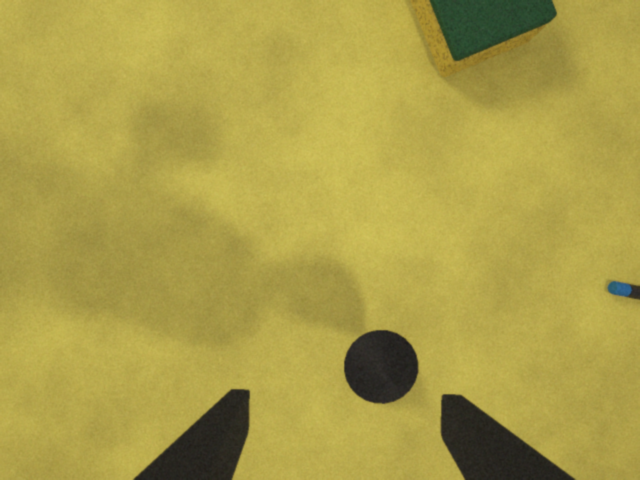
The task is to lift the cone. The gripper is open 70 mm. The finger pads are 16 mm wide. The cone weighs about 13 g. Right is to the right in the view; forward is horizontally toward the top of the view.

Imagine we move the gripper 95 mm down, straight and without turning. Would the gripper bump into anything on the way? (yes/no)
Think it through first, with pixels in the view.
Path of the gripper's tip: (345, 411) to (334, 332)
Height above the table: 83 mm to -12 mm
After 71 mm, a finger hits the cone at (396, 356).
Answer: yes
